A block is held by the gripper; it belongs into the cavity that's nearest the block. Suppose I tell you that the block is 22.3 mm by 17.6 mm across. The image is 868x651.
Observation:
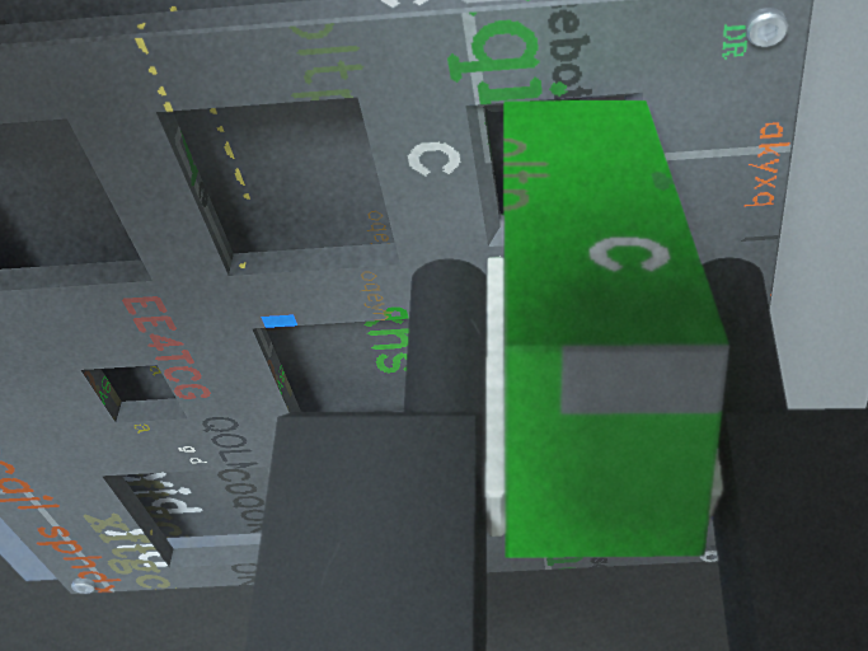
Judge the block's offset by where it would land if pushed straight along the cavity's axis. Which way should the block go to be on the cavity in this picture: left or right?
left

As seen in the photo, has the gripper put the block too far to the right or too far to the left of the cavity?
It has put it too far to the right.

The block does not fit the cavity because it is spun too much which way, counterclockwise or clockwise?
clockwise

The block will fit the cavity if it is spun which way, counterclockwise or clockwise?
counterclockwise

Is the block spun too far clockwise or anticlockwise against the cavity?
clockwise

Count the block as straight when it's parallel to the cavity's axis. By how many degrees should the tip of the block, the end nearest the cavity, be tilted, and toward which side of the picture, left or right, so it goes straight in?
2° to the right

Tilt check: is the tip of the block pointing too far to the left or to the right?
left

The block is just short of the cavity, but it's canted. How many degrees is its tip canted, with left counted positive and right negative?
+2°

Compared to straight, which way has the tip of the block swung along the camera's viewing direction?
Away from the camera

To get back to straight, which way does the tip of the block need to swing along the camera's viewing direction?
Toward the camera

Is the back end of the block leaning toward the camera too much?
Yes

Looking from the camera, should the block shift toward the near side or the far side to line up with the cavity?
Far side

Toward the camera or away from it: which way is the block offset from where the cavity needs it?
Toward

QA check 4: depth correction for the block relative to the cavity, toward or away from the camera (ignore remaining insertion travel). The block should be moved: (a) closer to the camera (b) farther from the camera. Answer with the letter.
b
